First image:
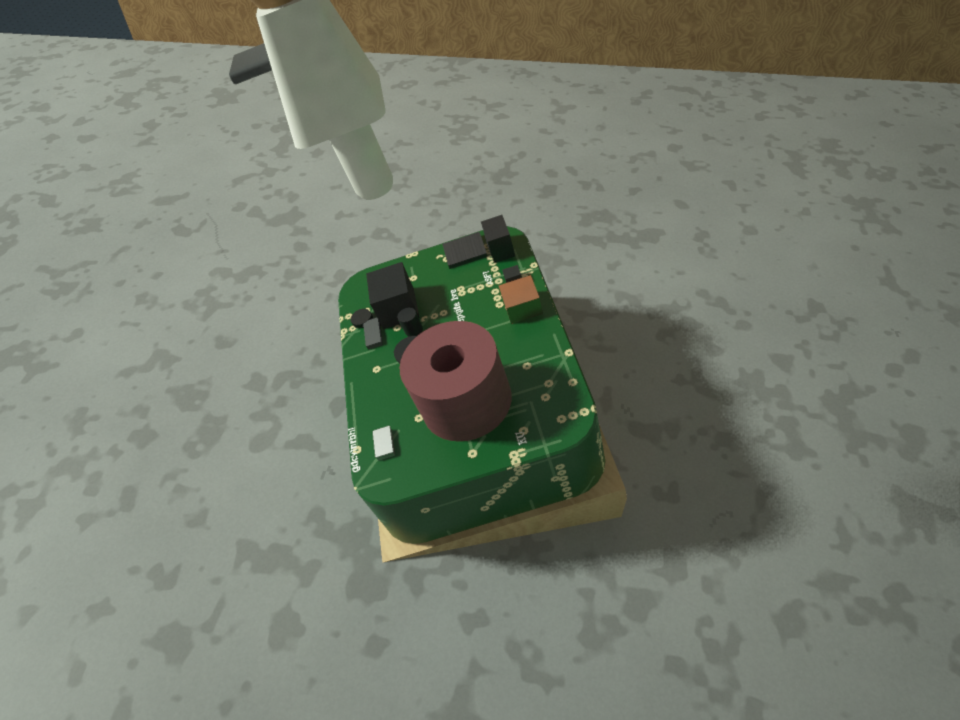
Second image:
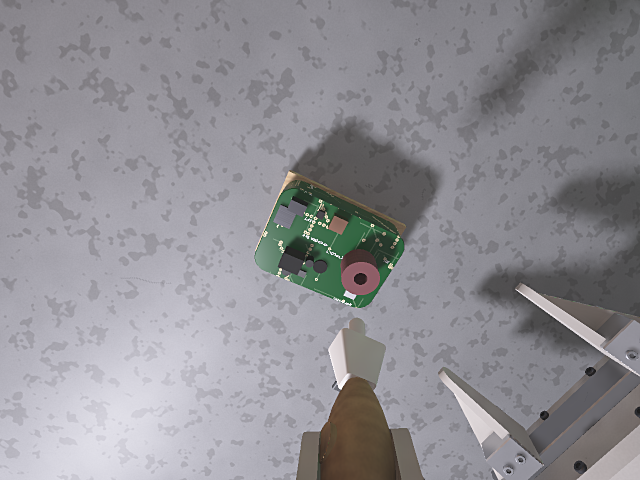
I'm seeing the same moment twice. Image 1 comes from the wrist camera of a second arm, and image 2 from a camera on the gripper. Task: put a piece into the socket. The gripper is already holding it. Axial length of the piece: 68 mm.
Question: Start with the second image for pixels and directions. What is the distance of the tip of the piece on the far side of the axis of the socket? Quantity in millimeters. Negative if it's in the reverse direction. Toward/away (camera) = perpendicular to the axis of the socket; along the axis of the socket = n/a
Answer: -2.7
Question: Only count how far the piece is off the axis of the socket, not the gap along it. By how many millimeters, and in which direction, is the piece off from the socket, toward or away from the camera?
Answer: 2.7 mm toward the camera
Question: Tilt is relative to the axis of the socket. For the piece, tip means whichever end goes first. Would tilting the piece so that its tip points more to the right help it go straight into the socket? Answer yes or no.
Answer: no
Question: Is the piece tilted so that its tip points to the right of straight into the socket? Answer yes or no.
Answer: yes
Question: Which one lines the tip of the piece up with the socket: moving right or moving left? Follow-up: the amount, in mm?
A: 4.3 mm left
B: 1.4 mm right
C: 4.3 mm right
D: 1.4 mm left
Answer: C
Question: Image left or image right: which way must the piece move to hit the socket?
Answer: Image right
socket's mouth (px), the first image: (447, 358)
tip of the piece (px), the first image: (376, 189)
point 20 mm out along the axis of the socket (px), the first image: (414, 283)
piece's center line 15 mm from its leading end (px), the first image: (333, 96)
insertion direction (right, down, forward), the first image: [0.24, 0.62, 0.75]
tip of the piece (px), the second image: (356, 323)
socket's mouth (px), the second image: (360, 279)
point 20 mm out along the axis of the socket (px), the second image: (364, 303)
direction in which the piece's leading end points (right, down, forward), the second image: [0.09, -0.40, 0.91]
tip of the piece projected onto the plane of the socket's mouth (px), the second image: (351, 275)
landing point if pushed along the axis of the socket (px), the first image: (442, 339)
